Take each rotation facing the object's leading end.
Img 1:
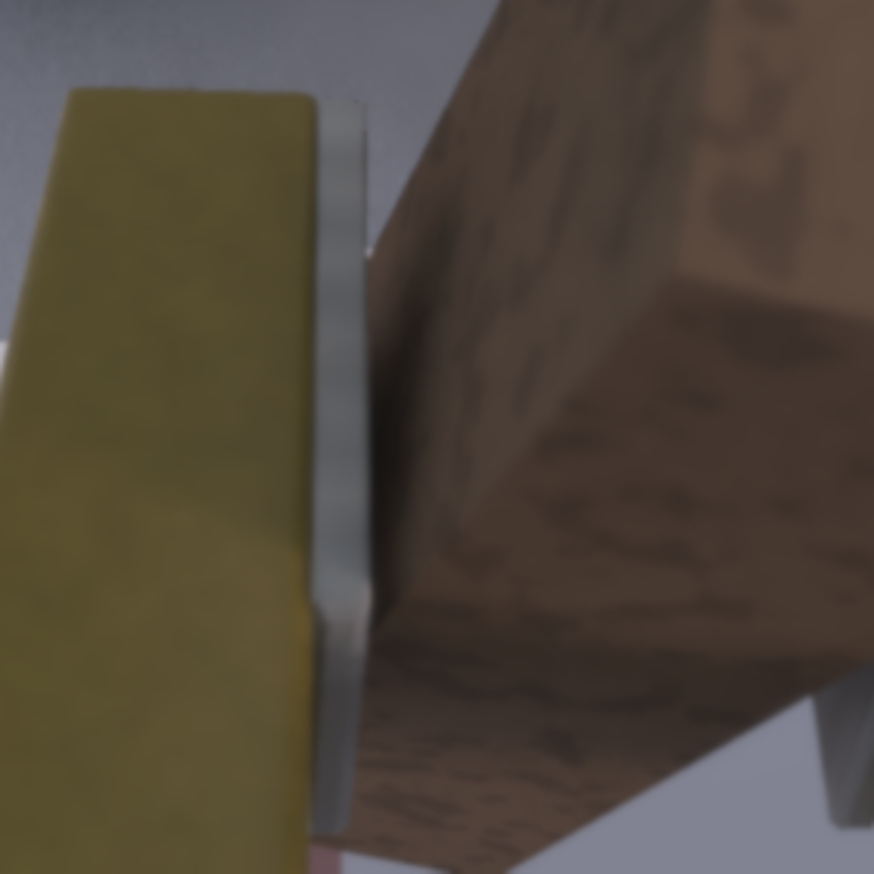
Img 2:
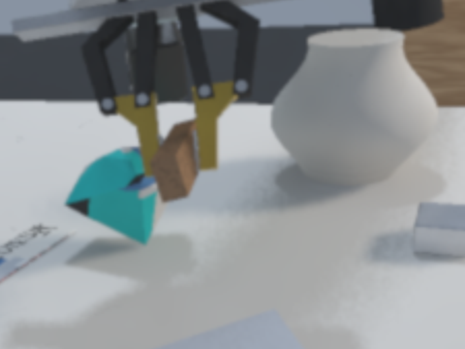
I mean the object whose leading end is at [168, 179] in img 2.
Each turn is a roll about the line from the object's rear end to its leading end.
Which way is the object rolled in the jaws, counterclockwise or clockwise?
counterclockwise
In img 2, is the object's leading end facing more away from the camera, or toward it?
toward
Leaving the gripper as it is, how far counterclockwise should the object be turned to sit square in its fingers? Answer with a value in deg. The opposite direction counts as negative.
-10
